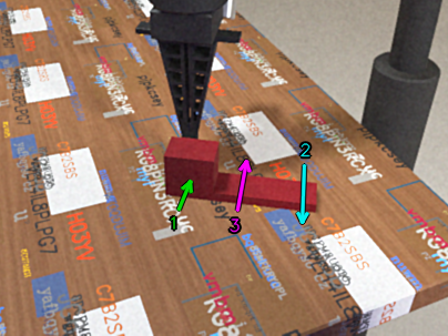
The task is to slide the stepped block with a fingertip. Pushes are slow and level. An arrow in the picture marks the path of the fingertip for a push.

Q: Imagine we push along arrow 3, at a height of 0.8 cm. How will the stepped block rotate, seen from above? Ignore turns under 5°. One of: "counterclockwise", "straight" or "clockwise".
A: counterclockwise
